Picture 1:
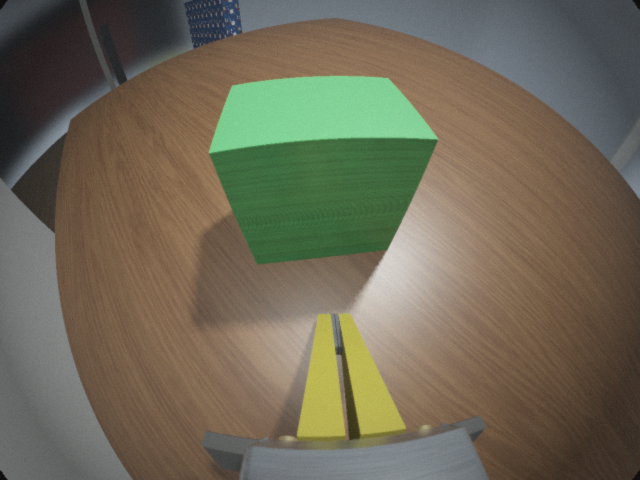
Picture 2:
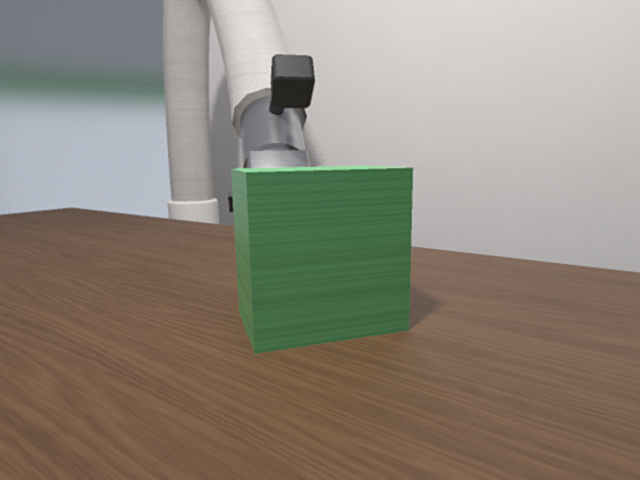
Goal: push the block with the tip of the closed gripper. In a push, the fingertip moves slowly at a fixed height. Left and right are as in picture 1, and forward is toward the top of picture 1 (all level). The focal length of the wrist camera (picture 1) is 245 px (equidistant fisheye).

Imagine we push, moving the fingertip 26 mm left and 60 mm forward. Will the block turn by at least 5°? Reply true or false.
true
